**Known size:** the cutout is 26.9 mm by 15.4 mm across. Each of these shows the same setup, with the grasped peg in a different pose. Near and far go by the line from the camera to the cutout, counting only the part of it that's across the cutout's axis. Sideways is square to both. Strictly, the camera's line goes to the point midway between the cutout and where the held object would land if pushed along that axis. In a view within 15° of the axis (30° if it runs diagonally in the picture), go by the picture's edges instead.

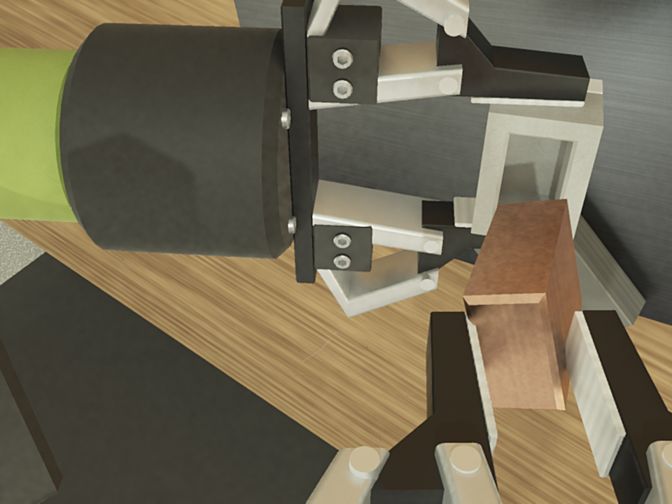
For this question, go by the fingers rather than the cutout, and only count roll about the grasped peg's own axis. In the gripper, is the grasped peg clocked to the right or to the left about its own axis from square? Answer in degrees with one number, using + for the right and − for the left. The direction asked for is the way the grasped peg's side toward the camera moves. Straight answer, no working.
-16
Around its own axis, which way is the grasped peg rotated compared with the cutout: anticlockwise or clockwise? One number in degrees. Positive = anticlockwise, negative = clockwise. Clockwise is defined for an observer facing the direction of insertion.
19
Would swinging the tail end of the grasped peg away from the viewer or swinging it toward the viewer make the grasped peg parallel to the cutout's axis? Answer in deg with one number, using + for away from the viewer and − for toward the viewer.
9
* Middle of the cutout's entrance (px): [531, 183]
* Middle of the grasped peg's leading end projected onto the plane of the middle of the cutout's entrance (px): [547, 173]

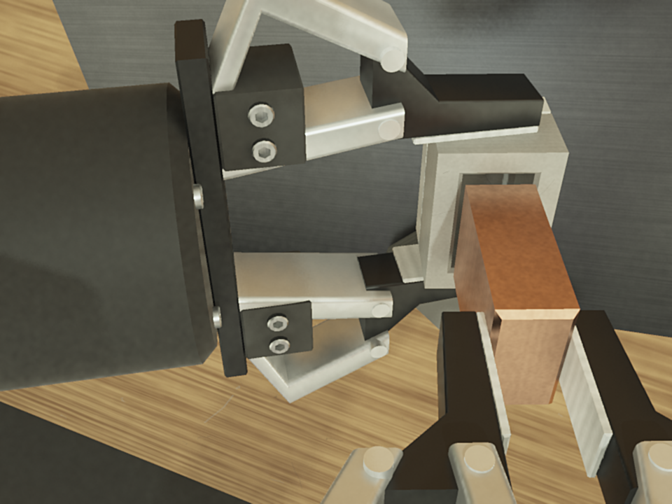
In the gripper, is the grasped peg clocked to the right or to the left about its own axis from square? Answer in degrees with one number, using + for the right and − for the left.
0
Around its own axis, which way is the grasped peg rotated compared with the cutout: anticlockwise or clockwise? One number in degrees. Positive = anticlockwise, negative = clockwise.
0
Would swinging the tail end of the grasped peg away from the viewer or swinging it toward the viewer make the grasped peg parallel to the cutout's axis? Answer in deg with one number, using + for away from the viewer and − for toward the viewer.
0
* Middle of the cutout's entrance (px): [491, 225]
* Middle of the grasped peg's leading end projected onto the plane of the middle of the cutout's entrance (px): [490, 225]

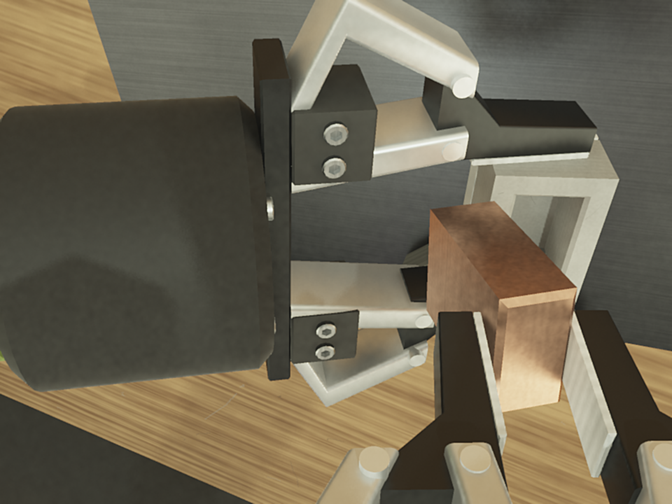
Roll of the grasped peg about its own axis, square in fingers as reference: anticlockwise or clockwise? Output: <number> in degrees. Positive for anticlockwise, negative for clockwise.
1
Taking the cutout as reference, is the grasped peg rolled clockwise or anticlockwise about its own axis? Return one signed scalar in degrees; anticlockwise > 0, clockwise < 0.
3
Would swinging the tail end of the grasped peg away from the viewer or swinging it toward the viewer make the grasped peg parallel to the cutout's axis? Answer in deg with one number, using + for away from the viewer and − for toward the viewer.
7
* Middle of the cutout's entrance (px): [538, 244]
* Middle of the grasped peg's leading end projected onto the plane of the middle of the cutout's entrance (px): [454, 238]

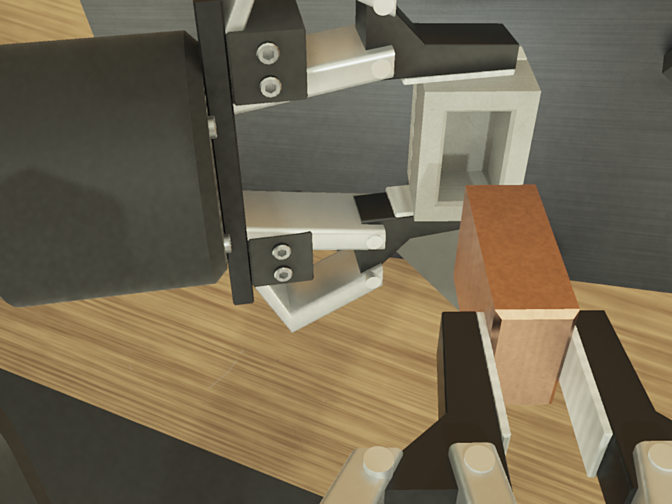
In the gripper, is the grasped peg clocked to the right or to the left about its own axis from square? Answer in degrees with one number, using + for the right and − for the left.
0
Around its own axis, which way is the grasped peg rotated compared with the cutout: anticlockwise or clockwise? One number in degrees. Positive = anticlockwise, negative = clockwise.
0
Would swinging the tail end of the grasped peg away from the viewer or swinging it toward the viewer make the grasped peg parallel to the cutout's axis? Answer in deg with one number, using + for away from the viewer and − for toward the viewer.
0
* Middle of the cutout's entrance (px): [473, 160]
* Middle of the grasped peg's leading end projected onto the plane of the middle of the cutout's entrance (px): [473, 160]

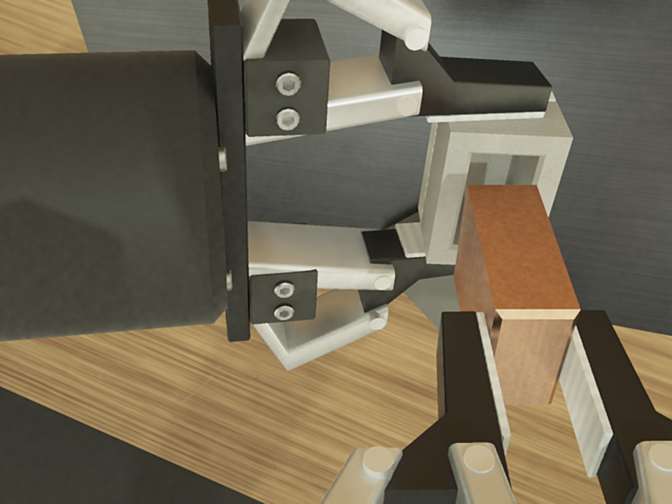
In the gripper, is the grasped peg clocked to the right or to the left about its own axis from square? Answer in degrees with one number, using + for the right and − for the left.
0
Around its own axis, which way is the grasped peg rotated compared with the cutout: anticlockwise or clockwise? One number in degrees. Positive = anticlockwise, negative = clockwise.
3
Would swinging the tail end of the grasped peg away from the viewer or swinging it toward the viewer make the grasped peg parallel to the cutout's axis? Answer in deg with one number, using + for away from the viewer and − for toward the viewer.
0
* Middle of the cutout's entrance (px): [494, 204]
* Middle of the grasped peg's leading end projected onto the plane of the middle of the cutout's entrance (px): [484, 198]

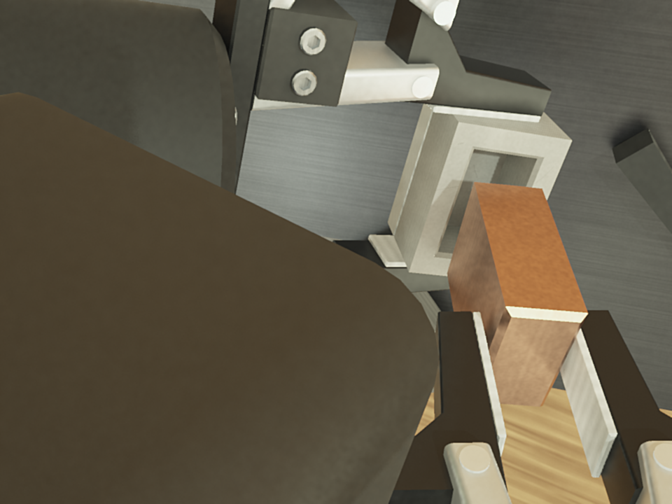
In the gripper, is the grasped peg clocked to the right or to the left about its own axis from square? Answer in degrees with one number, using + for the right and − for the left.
7
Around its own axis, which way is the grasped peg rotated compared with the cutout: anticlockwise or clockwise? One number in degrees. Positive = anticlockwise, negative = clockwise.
7
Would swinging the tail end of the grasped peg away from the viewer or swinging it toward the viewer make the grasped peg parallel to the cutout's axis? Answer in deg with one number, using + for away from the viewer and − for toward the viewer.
-2
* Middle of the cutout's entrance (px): [487, 208]
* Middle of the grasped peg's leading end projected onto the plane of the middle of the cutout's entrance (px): [482, 215]

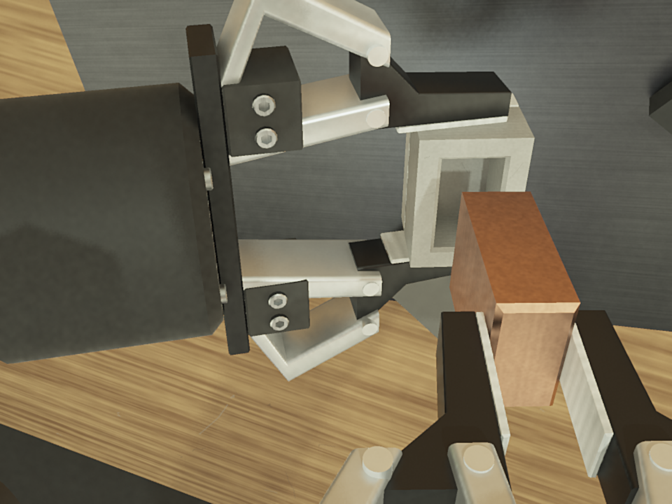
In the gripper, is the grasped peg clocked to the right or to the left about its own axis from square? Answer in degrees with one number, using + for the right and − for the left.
1
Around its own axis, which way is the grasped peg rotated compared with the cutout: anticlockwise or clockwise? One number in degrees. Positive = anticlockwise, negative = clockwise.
-1
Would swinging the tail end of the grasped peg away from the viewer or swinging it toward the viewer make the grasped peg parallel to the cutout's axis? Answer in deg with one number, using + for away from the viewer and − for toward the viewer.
2
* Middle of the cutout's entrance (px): [468, 206]
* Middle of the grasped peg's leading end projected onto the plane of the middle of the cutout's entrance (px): [471, 188]

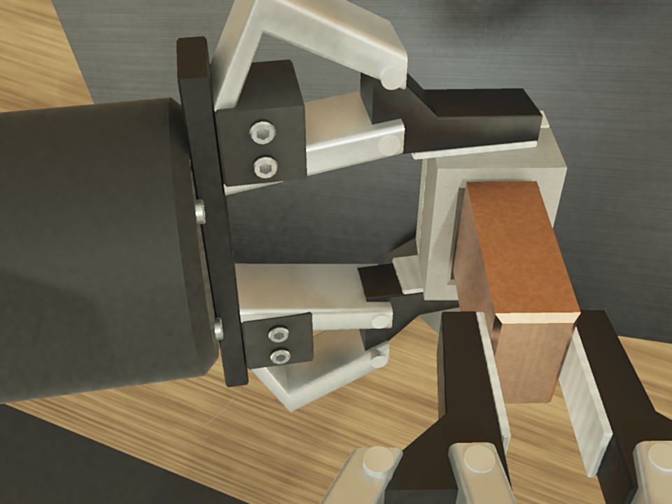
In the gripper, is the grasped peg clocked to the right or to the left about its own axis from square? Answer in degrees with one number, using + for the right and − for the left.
0
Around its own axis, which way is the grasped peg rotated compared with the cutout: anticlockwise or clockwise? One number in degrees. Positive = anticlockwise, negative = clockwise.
0
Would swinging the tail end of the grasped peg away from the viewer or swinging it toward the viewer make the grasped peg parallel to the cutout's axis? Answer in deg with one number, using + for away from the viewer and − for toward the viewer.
-2
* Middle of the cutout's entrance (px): [490, 238]
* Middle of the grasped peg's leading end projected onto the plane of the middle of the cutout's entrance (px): [491, 222]
